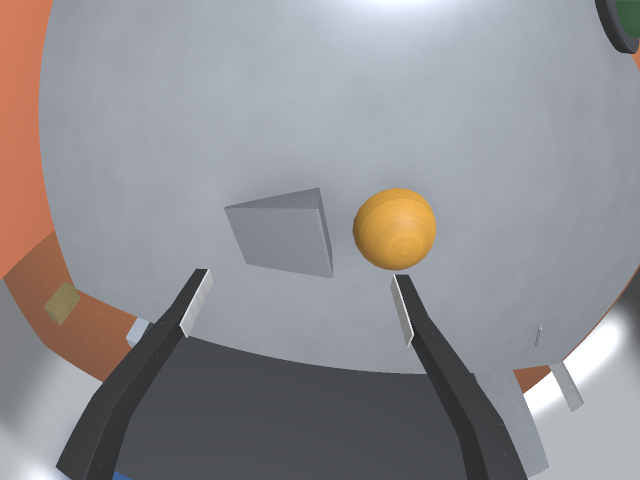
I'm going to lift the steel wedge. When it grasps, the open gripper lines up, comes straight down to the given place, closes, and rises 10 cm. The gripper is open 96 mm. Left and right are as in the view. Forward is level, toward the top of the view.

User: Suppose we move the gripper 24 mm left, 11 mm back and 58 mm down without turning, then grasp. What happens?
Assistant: It slips out of the fingers as they lift.
